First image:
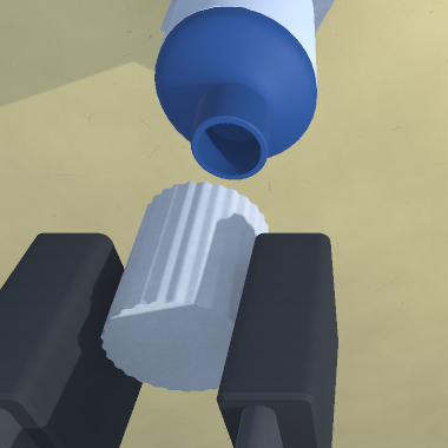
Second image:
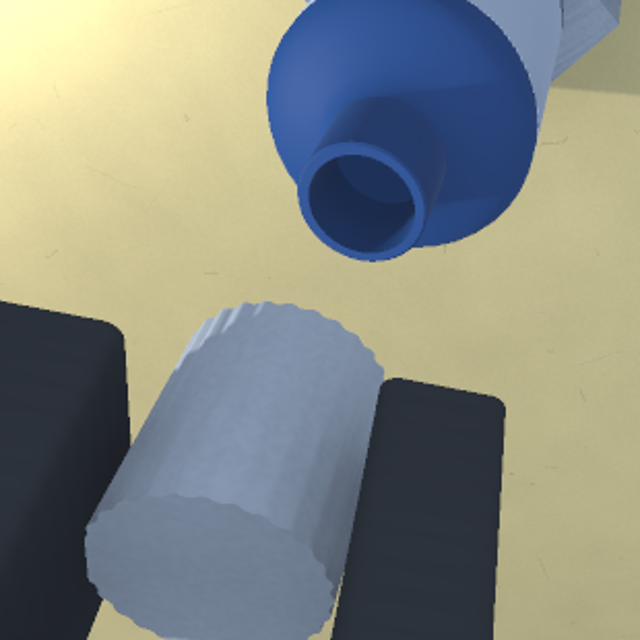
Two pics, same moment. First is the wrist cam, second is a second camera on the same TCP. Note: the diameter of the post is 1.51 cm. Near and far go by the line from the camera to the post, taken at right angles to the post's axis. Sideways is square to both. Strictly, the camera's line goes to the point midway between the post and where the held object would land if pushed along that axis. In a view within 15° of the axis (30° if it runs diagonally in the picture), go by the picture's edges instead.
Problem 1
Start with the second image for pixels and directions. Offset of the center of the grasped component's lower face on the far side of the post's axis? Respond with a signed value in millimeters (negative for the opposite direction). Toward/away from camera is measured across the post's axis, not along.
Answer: 4
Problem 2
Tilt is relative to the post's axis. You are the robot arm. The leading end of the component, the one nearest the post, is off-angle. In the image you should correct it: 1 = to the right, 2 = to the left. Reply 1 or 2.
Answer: 1
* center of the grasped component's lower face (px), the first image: [208, 231]
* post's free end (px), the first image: [229, 150]
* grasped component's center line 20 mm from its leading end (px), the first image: [186, 328]
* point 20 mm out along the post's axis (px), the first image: [220, 215]
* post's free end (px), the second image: [361, 205]
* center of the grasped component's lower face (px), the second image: [289, 385]
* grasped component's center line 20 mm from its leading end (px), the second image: [224, 544]
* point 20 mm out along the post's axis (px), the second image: [315, 300]
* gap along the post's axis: 29 mm
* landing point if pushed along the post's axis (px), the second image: [359, 237]
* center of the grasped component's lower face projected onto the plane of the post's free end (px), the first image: [224, 132]
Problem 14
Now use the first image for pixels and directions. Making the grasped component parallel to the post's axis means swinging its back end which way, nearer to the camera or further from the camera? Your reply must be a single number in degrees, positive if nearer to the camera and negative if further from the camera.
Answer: -1
